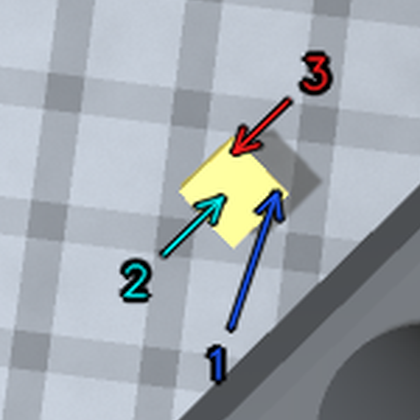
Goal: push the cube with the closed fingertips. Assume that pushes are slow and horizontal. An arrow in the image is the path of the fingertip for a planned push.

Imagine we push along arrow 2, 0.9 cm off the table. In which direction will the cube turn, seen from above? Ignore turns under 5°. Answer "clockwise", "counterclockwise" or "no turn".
no turn
